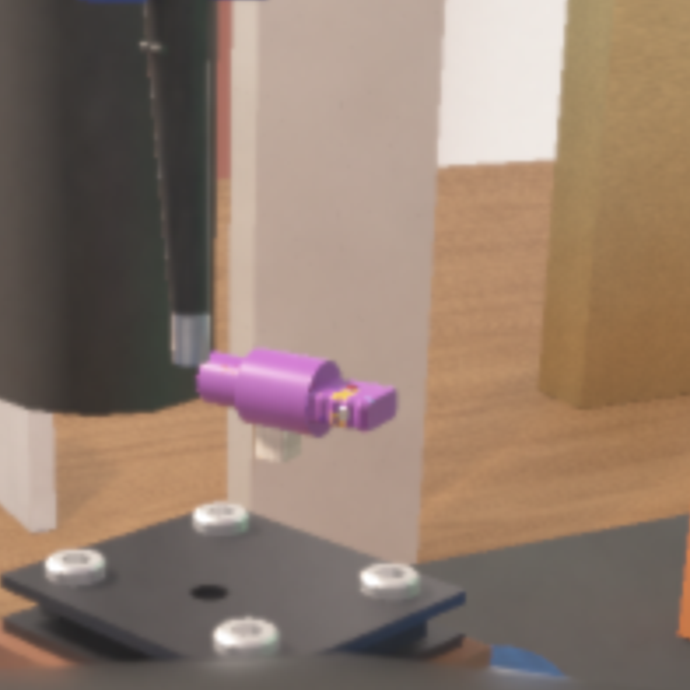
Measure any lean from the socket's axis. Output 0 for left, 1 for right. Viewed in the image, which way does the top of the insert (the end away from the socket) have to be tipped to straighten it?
1
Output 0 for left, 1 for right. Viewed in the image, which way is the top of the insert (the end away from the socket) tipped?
0
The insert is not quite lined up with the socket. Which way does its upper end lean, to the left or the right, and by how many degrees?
To the left, 3°
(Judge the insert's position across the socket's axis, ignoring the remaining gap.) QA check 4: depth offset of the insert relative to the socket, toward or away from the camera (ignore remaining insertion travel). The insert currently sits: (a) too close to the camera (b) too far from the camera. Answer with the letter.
a
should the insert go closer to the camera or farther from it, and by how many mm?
farther from the camera, 2.0 mm
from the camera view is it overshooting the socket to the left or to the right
to the left
